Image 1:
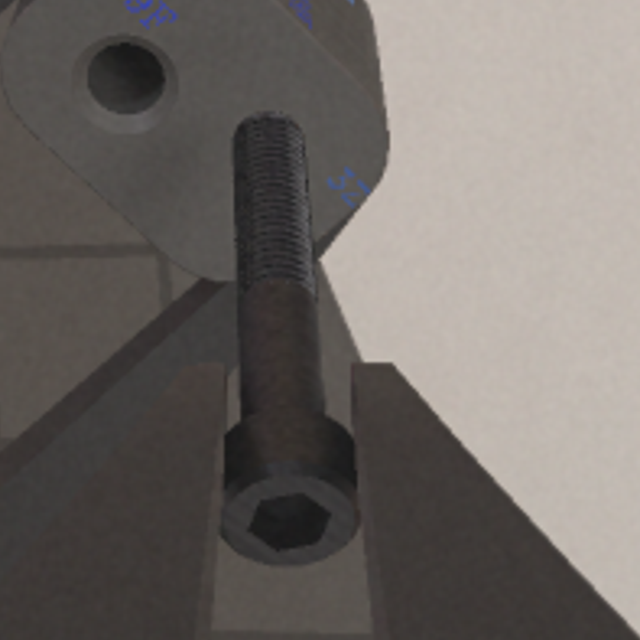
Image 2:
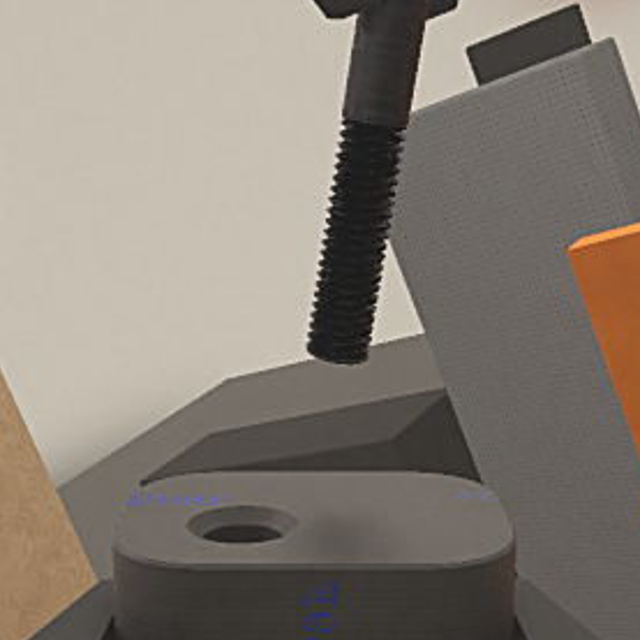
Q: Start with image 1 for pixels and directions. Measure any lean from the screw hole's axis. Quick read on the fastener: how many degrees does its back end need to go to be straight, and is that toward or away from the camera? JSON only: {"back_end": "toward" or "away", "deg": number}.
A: {"back_end": "toward", "deg": 9.5}
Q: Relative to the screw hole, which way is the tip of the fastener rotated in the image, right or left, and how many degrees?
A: Left, 3.2 degrees
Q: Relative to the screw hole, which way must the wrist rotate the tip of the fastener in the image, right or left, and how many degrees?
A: Right, 3.2 degrees
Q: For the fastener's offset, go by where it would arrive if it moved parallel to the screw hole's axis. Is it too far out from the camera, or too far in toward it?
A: Too far in toward the camera, 2 mm.
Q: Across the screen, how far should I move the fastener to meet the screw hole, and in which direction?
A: 13 mm to the left
